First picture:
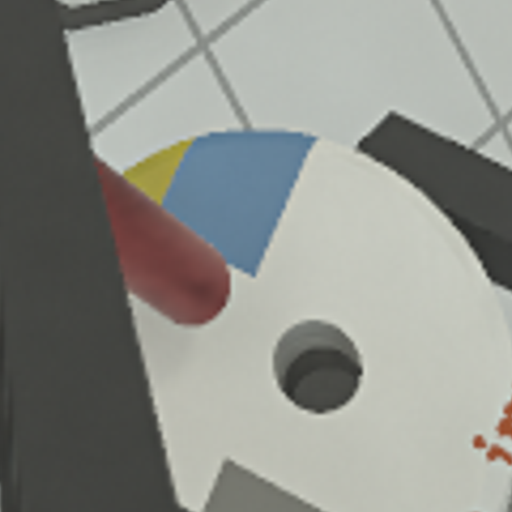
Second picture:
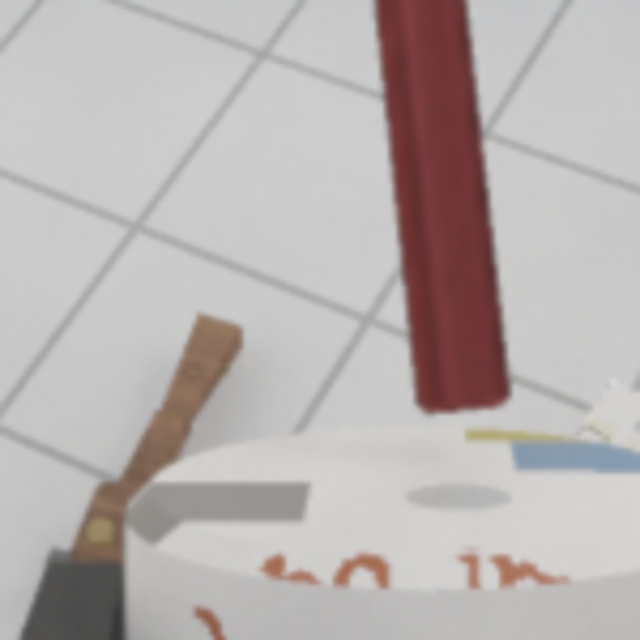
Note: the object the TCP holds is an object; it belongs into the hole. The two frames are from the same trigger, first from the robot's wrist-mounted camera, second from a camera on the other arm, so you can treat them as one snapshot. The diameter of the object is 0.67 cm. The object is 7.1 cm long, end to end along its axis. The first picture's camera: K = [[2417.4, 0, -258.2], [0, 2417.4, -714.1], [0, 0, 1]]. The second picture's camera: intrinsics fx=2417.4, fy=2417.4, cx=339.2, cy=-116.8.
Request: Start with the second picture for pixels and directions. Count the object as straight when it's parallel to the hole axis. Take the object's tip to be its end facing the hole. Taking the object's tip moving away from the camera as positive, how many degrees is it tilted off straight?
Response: -10°

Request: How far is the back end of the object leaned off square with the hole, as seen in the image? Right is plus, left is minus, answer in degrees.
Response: -6°

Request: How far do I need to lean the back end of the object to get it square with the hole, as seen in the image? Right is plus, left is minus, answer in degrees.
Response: 6°

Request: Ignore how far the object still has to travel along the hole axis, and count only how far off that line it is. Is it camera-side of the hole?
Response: No.

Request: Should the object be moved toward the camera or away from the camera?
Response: toward the camera
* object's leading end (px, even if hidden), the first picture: [193, 284]
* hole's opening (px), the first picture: [317, 366]
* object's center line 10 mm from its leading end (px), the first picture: [153, 255]
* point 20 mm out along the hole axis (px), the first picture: [297, 305]
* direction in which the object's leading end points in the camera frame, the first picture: [0.45, 0.53, 0.72]
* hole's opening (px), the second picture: [457, 497]
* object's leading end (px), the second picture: [464, 411]
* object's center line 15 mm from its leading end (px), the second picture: [440, 190]
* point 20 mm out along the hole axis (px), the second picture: [456, 182]
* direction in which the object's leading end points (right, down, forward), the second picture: [0.10, 0.98, -0.19]
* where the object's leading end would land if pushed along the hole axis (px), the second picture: [465, 460]
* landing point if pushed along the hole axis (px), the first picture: [197, 294]

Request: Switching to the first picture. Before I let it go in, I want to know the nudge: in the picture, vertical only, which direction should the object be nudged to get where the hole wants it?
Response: Down
